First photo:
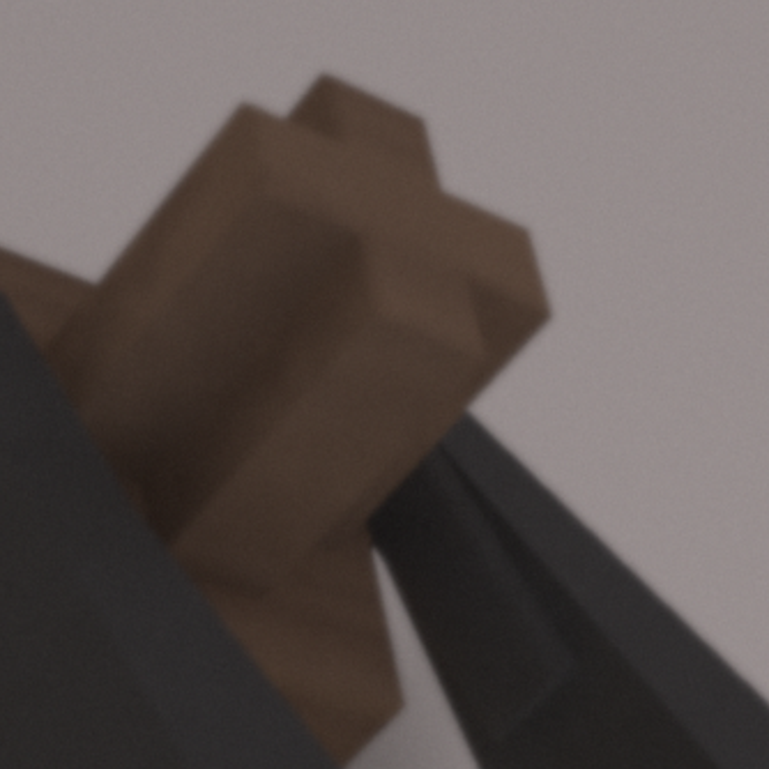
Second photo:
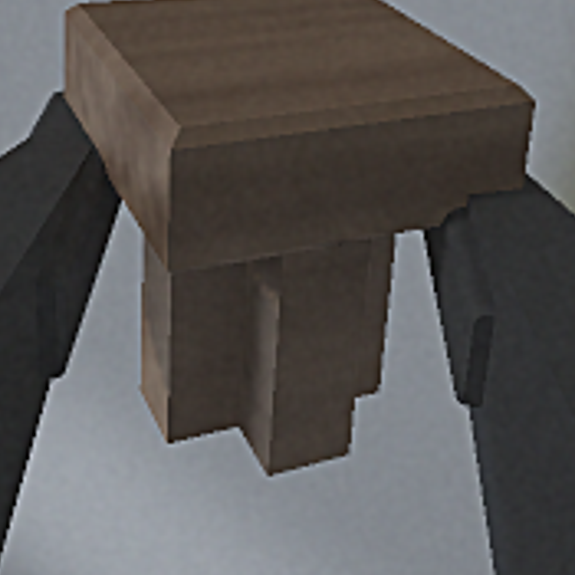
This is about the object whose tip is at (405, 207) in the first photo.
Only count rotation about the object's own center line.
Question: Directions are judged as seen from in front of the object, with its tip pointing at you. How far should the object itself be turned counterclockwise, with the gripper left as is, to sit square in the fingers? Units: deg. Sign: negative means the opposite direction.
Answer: +25
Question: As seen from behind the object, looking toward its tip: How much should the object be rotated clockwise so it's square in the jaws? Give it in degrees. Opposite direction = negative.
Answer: +25
